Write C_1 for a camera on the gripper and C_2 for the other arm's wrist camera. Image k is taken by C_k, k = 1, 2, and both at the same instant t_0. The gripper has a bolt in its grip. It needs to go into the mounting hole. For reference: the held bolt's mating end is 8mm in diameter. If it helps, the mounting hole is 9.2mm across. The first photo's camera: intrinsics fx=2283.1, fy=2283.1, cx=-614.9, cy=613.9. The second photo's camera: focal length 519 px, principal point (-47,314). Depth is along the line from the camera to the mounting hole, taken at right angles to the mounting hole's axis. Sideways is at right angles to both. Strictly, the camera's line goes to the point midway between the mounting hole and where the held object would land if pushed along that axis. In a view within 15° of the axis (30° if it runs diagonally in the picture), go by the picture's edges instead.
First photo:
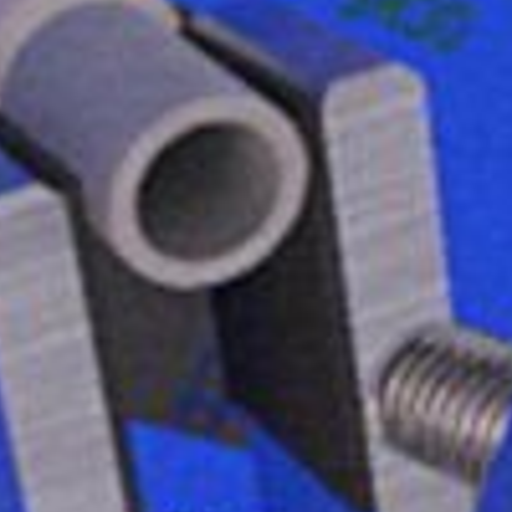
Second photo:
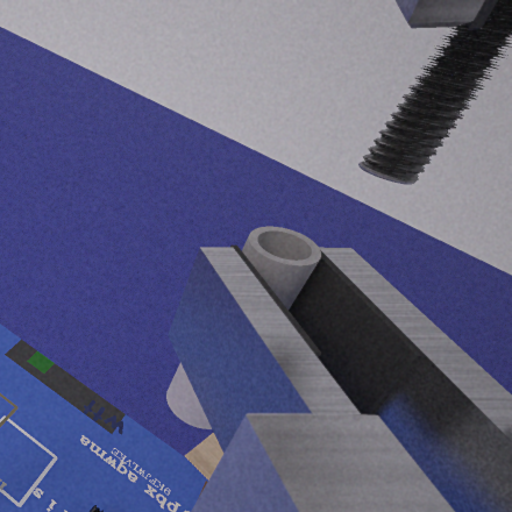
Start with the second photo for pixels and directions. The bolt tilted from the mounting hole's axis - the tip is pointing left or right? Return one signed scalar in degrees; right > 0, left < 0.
-3
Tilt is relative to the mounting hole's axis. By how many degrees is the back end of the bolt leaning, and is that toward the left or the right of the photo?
3°, toward the right.
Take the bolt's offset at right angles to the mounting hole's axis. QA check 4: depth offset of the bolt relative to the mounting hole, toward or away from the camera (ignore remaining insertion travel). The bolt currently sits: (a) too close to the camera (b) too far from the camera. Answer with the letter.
a
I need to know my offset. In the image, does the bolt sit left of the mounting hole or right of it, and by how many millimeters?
Right of it, 7.6 mm
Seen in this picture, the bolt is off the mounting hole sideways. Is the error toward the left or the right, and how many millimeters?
Toward the right, 7.6 mm
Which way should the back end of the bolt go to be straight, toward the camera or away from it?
Toward the camera, by 11°.
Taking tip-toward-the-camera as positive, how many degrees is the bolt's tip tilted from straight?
11 degrees
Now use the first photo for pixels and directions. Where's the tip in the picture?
(427,387)
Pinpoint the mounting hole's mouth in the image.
(208,192)
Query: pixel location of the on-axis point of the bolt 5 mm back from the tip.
(484,412)
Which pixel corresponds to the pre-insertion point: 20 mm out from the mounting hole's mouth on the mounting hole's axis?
(356,322)
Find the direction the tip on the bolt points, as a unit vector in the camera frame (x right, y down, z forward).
[-0.20, -0.36, 0.91]
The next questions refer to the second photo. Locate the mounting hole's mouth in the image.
(284,245)
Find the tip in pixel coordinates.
(385,174)
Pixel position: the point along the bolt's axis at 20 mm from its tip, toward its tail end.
(486,27)
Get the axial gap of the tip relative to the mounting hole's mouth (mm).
18.1 mm
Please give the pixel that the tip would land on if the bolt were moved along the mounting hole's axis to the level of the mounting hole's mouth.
(326,267)
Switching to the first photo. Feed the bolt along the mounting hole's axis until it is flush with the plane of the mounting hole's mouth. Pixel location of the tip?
(288,266)
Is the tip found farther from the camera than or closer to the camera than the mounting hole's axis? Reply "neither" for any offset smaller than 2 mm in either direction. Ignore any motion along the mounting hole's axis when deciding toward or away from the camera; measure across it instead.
farther
